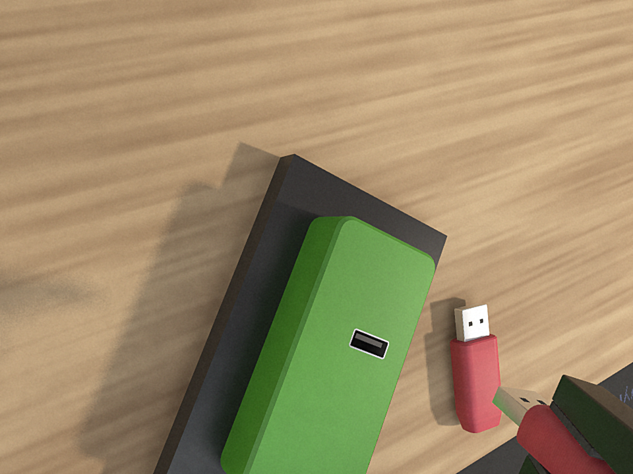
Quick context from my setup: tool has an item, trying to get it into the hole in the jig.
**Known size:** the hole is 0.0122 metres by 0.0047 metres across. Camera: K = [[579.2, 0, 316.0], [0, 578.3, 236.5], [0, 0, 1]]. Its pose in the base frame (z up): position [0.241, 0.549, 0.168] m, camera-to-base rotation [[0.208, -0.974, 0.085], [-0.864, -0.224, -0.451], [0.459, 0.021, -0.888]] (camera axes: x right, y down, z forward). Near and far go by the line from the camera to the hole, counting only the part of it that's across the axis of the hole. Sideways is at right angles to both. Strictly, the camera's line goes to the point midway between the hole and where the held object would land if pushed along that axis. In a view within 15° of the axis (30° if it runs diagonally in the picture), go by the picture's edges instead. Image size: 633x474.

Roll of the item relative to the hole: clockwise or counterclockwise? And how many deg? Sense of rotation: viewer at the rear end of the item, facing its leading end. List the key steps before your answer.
Across its leading end, its midline runs from (510, 404) to (517, 388)
Matched to the hole, that would run from (508, 404) to (518, 388)
So it's rolled about 11° counterclockwise
Final answer: Counterclockwise, 11°

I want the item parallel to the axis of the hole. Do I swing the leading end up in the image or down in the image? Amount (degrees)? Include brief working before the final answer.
Leading end at (513, 396)
20 mm back along its center line: (575, 448)
If it were straight, that would be at (586, 421)
The difference has a component of 28.6 px down in the image
At about 4.87 px/mm, that's 28.6 / 4.87 = 5.9 mm
Its rear end leans asin(5.9 / 20) = 17° that way, so its leading end points up in the image
Final answer: Down, 17°

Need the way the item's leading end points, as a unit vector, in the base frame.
[0.29, -0.05, -0.96]

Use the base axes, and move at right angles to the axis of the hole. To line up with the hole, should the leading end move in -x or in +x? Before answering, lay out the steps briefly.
Move down in the image ≈ -0.6 mm, along [-0.99, 0.14, 0.00]
Move away from the camera ≈ -17.2 mm, along [-0.14, -0.99, 0.00]
x: -0.6 × -0.99 + -17.2 × -0.14 = 3.0 mm
Final answer: +x

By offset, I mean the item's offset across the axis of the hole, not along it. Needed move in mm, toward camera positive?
17.2 mm

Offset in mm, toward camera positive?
-17.2 mm

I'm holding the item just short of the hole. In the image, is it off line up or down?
down

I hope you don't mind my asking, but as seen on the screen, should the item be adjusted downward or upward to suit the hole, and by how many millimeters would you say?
Upward, 0.6 mm

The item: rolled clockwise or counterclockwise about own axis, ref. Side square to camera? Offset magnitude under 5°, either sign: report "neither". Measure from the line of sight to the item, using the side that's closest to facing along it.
Counterclockwise

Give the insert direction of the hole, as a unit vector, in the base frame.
[0.00, 0.00, -1.00]

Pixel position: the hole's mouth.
(369, 344)

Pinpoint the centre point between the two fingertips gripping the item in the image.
(559, 433)

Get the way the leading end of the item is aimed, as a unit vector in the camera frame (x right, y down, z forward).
[-0.34, -0.29, 0.89]

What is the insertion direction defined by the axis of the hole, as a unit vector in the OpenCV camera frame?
[-0.46, -0.02, 0.89]

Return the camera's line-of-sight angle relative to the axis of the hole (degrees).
34°

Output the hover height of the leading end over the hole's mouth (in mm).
39.3 mm

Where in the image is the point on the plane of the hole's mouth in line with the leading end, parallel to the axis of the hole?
(413, 361)
